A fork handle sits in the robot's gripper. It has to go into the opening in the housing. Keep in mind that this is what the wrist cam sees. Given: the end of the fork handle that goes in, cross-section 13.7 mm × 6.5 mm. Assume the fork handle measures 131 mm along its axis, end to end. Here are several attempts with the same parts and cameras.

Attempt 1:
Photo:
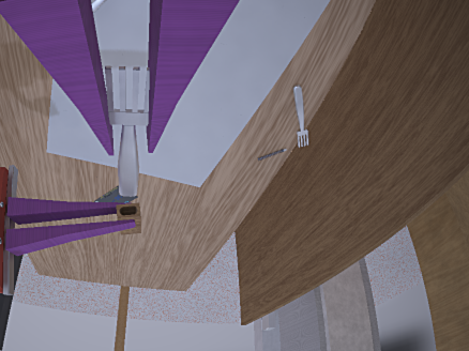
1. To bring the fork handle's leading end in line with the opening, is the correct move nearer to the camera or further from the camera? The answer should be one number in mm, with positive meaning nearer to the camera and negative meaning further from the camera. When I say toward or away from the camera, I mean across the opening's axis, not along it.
4.7
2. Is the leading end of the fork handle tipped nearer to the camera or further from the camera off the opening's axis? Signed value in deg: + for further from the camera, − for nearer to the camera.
2
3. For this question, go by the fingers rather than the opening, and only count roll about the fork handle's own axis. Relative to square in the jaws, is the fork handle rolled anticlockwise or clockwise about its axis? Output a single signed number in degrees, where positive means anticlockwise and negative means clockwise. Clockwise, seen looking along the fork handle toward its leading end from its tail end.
-6
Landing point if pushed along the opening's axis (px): (129, 205)

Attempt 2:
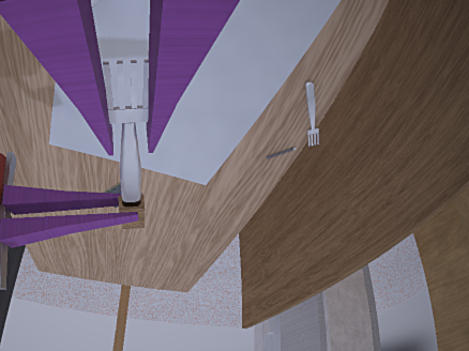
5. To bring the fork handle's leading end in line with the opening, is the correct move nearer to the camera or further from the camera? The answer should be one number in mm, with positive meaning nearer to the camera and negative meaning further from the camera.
0.2
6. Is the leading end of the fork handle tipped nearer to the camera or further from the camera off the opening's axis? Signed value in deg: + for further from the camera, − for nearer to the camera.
-2
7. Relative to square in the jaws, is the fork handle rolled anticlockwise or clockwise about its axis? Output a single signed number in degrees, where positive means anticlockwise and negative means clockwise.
0
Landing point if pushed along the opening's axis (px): (131, 201)

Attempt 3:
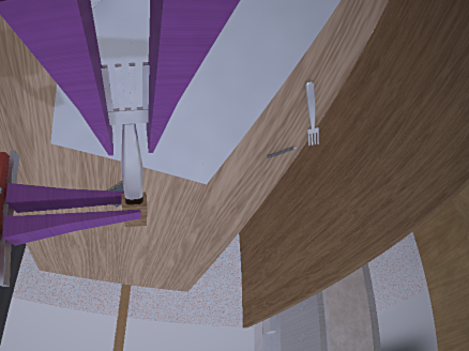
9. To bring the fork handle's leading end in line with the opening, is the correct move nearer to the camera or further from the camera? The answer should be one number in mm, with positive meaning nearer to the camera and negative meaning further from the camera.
0.0
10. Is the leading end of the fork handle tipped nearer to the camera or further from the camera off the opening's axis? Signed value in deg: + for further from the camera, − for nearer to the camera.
0
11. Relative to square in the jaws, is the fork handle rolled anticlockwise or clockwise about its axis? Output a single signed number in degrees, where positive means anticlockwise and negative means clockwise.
0
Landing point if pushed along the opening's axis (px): (134, 199)
